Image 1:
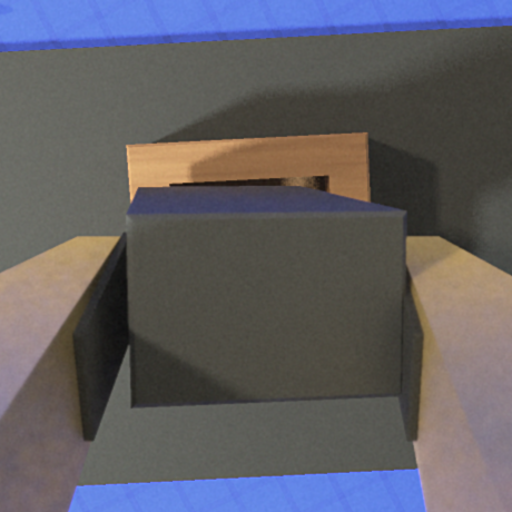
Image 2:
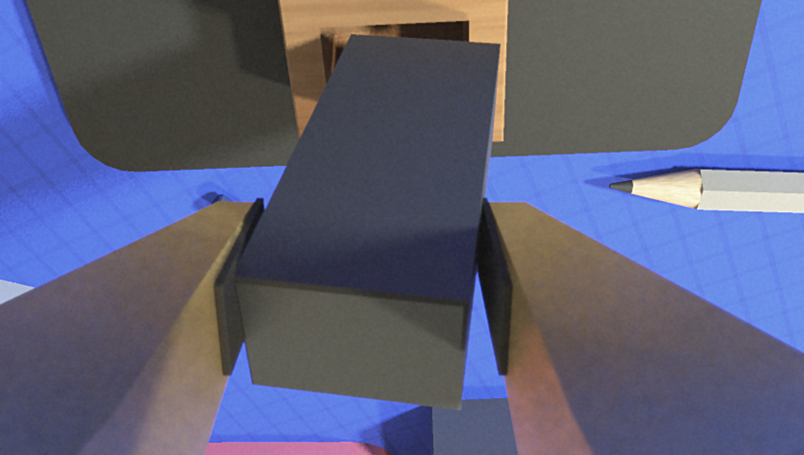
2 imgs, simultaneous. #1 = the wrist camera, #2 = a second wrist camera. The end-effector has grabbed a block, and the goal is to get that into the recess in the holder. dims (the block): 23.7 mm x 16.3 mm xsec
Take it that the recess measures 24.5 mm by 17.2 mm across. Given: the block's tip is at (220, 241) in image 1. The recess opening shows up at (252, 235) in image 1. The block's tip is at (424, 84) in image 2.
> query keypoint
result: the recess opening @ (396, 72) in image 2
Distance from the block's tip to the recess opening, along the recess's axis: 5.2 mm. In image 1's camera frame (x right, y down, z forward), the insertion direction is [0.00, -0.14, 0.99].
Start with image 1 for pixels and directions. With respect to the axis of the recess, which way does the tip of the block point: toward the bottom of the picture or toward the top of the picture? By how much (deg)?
down, 0.7°
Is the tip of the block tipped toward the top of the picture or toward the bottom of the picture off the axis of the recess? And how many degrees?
down, 0.7°
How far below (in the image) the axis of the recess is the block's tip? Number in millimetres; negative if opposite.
0
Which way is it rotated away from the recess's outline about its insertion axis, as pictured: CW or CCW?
CW
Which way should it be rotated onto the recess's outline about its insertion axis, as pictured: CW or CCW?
CCW
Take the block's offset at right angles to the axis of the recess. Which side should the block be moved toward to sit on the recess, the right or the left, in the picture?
right
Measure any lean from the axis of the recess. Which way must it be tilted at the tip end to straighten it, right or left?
right
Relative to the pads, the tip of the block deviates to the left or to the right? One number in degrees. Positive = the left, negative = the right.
8.8
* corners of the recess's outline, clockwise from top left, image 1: (169, 183), (329, 175), (334, 285), (176, 293)
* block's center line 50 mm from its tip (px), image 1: (258, 292)
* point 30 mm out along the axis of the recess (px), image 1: (242, 260)
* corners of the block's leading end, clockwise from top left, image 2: (354, 35), (497, 44), (490, 130), (358, 120)
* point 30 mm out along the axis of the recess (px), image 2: (394, 168)
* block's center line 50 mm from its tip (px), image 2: (367, 288)
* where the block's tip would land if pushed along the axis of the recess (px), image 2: (423, 70)
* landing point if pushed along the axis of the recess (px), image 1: (222, 237)
